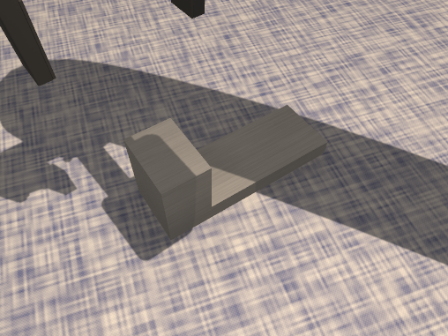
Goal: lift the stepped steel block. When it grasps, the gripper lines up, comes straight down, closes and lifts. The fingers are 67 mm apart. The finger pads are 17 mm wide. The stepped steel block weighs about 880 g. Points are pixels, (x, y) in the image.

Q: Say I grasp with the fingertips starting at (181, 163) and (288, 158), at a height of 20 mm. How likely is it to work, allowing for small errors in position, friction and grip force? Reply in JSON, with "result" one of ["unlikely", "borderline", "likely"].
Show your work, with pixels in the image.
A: Way in: a finger hits the stepped steel block at (176, 141).
Answer: {"result": "unlikely"}
